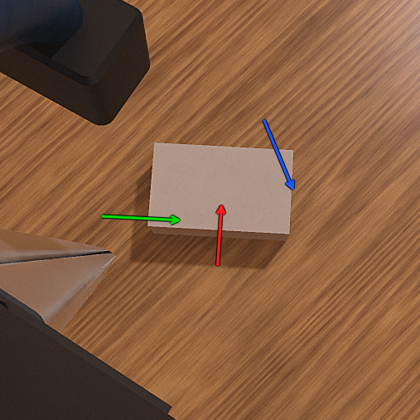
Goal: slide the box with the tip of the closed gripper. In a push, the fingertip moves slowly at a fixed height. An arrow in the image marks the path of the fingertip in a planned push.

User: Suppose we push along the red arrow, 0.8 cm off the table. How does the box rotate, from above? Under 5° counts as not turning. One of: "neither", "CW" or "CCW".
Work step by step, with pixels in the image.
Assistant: The push goes from [217, 264] to [221, 206].
In the image, it goes mostly up.
The center of mass is at [222, 192].
The push's line passes through the center of mass.
Pushing up, through the center of mass, slides it with almost no turn.
Answer: neither
